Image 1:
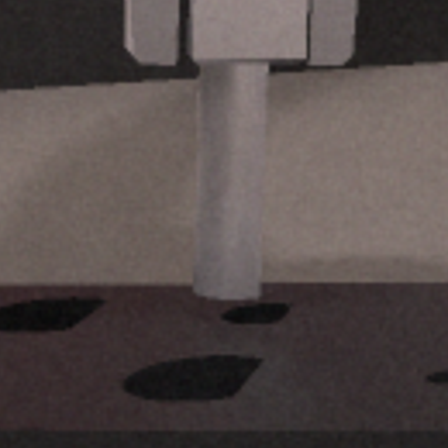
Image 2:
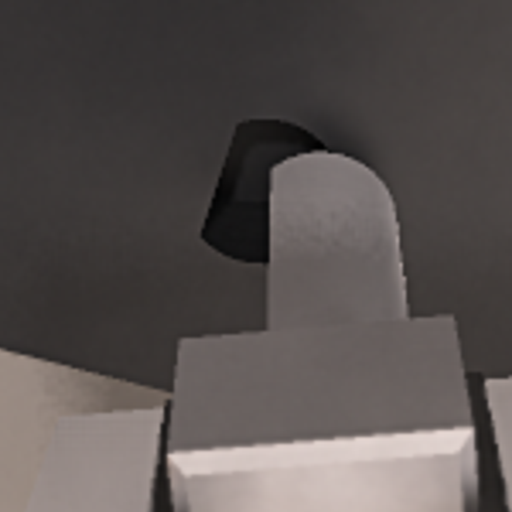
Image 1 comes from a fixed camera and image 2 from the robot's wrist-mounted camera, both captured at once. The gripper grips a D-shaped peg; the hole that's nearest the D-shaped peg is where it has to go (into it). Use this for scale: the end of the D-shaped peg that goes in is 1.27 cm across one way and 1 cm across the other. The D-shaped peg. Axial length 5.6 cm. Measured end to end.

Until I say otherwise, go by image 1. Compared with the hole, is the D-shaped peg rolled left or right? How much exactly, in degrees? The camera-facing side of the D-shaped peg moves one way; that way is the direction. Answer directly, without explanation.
Right, 24°
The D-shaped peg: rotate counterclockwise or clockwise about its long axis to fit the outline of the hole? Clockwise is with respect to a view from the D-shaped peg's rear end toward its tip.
Clockwise
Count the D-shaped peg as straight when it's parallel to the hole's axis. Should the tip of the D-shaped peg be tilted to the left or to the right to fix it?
The tip should be tilted to the right.
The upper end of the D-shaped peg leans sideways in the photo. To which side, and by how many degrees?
Right, 4°
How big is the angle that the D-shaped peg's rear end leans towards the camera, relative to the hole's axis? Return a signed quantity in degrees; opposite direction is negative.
1
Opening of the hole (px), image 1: [262, 313]
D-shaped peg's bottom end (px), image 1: [232, 289]
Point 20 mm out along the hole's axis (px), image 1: [258, 193]
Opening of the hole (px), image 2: [262, 192]
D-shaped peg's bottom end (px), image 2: [320, 223]
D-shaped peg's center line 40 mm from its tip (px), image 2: [328, 452]
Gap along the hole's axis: 4 mm
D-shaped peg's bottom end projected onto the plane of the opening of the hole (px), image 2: [316, 203]
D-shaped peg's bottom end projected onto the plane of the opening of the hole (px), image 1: [233, 314]
